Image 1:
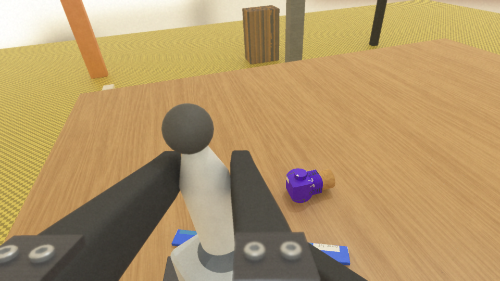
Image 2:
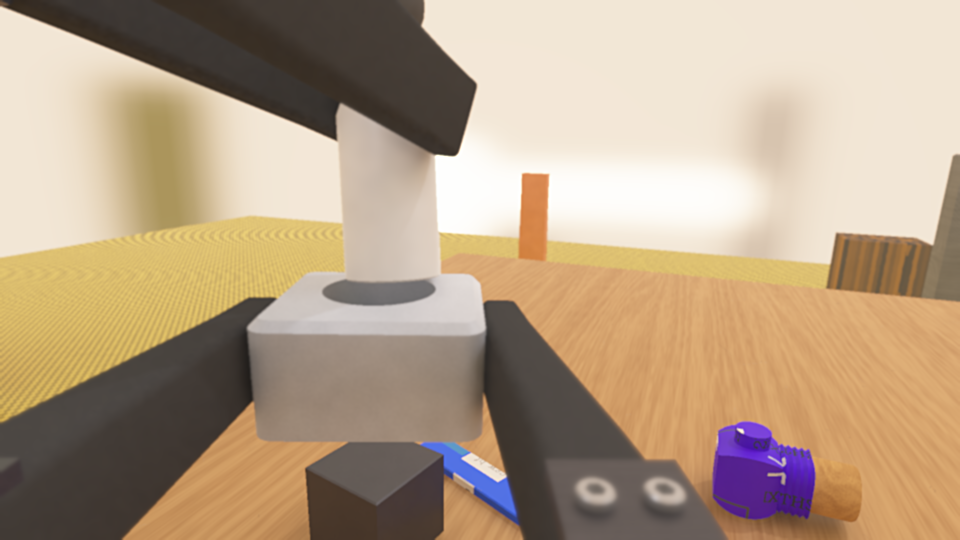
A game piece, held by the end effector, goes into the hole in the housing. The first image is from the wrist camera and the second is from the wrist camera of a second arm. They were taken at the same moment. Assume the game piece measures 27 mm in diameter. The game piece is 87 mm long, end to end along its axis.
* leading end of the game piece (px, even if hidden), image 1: (223, 236)
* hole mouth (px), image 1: (224, 247)
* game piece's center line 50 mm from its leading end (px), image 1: (201, 170)
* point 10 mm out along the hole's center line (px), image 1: (222, 237)
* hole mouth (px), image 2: (379, 289)
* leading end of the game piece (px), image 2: (393, 277)
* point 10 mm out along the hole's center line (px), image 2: (379, 254)
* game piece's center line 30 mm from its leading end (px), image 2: (388, 171)
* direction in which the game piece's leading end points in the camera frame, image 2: [0.03, 0.99, 0.10]
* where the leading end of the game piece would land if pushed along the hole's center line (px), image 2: (393, 284)
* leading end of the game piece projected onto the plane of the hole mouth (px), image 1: (223, 238)
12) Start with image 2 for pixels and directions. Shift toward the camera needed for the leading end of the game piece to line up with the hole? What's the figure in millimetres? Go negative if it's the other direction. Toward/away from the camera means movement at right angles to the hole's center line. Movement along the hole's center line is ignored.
4.7
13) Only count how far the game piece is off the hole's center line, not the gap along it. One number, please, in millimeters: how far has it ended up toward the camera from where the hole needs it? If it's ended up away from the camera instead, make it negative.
-4.7 mm
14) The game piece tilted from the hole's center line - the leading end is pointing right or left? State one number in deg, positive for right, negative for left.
2
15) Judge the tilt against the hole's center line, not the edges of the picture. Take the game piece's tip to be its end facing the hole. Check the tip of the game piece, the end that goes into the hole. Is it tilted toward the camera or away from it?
Toward the camera
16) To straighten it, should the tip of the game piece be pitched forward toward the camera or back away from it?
The tip should be pitched back away from the camera.
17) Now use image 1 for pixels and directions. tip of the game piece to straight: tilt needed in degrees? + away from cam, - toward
+6°
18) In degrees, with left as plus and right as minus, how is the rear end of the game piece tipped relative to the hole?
+6°
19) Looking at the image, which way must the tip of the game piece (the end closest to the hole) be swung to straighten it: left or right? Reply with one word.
left
